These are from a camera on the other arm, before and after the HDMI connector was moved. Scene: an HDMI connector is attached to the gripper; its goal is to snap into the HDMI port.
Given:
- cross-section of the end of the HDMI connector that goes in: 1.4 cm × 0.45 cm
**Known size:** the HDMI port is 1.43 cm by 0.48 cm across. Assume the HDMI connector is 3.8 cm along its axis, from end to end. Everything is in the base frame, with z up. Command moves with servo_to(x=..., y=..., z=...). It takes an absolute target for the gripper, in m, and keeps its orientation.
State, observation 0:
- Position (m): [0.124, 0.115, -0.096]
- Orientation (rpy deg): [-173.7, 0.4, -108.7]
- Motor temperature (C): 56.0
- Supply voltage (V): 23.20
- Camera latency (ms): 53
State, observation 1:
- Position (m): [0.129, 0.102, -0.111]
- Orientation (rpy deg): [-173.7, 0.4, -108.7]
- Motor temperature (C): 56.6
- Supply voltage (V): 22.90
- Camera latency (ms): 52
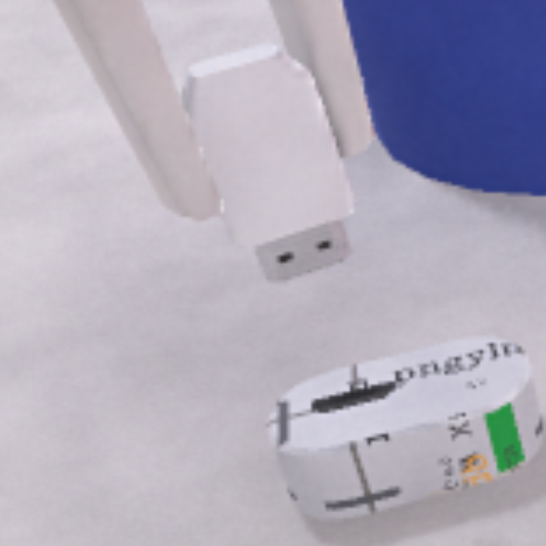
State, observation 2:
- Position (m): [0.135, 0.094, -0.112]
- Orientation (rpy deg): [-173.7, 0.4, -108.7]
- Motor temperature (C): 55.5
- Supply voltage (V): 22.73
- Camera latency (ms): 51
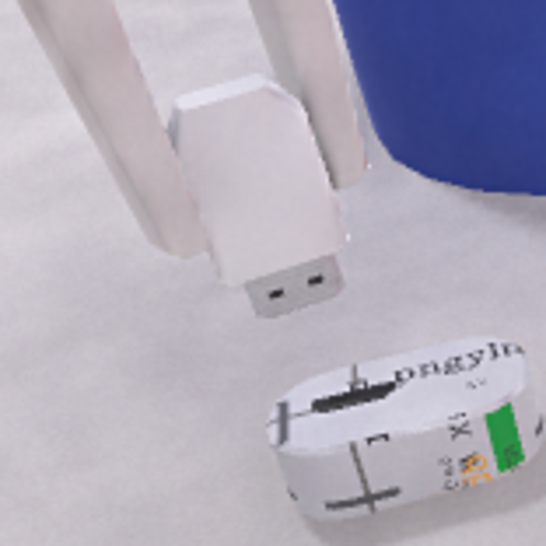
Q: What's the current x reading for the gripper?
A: 0.135
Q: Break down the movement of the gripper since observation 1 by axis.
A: [0.006, -0.008, -0.001]
